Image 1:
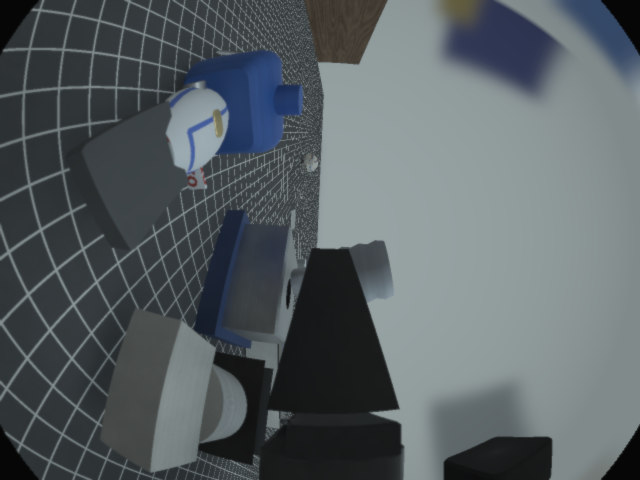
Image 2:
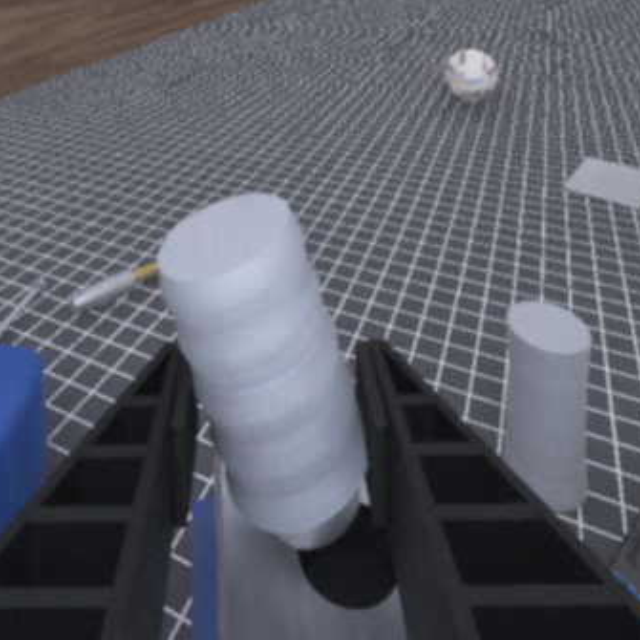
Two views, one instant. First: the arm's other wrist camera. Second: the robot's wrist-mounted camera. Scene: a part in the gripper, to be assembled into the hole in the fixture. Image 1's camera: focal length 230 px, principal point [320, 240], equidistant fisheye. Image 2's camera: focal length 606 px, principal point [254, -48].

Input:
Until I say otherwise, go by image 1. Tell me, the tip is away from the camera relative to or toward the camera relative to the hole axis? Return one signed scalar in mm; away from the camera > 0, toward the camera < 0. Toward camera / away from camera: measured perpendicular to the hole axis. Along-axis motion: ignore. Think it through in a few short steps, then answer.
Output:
Image 1: tip at [295, 283], hole at [288, 294]
Image 2: tip at [316, 502], hole at [348, 549]
Let g be the gap along the axis, d the offset away from image 1's camera, and s the offset downward in image 1
s ≈ -5.3 mm
In image 1 it looks 3.1 mm out along the axis: 0.99 g + 0.14 d = 3.1
In image 2 it looks -4.9 mm across the axis (right is positive): 0.84 d + 0.55 s = -4.9
Solving: g = 3.5 mm, d = -2.4 mm
Answer: -2.4
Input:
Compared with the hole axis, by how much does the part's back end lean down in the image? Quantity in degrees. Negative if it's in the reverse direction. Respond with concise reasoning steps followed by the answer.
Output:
Tip at [295, 283]
30 mm back along its center line: [357, 273]
If it were straight, that would be at [358, 287]
The difference has a component of 12.9 px up in the image
At about 2.13 px/mm, that's 12.9 / 2.13 = 6.1 mm
Its back end leans asin(6.1 / 30) = 12° that way, so its tip points down in the image
Answer: -12
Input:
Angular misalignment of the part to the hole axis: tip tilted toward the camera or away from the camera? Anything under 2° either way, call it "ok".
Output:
away
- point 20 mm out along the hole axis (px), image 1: [329, 296]
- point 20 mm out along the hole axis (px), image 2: [348, 425]
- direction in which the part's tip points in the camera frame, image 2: [0.32, 0.95, 0.00]
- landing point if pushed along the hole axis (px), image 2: [316, 523]
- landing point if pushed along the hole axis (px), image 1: [288, 283]
